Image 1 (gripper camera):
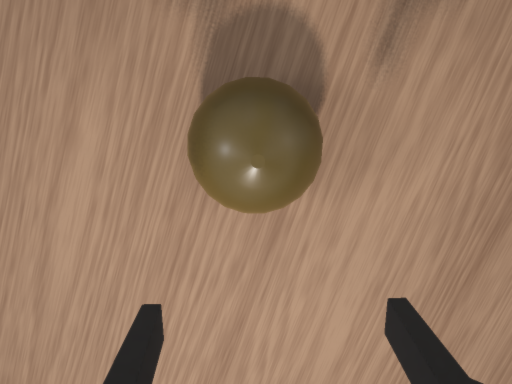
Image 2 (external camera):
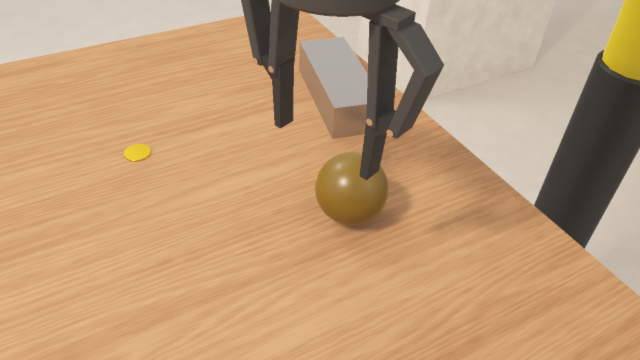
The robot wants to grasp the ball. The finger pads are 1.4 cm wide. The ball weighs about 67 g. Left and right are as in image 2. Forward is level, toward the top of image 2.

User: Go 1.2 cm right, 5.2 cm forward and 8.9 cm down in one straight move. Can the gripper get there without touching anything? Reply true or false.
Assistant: false
